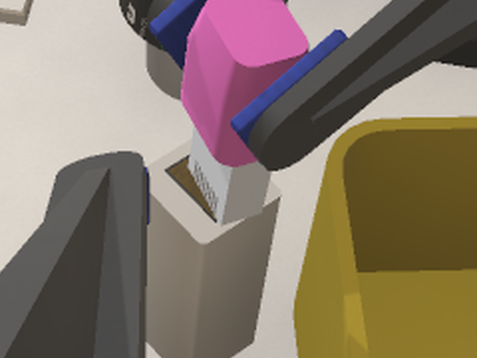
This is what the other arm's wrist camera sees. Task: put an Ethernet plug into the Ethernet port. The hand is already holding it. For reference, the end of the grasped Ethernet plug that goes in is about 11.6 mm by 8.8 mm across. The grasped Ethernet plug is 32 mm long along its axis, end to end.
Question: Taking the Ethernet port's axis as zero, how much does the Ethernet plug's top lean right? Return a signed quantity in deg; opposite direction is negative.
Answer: +2.7
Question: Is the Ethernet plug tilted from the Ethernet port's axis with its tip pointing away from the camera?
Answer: No
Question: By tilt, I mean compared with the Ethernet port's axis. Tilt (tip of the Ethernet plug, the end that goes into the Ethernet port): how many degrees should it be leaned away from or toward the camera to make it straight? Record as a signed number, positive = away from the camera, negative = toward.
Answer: 1.9°
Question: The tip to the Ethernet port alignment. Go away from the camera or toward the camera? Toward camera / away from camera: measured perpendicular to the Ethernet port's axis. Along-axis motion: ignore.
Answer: Away
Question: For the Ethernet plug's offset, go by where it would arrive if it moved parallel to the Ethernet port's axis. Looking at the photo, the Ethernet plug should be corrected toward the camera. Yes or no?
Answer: No
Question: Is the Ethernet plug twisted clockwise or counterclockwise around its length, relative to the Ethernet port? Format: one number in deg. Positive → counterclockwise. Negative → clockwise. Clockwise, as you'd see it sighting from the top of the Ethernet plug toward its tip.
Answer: -14.9
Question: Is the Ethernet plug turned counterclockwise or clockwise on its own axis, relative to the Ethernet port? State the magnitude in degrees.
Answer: Clockwise, 14.9°
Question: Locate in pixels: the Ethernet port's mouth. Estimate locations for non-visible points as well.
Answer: [208, 184]
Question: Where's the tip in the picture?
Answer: [224, 191]
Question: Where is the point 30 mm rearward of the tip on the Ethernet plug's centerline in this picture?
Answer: [253, 38]
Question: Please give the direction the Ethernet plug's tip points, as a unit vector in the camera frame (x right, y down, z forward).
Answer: [-0.08, 0.49, 0.87]
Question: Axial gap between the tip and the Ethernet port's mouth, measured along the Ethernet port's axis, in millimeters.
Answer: 11 mm
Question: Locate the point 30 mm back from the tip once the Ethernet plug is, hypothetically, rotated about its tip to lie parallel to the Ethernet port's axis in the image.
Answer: [242, 42]
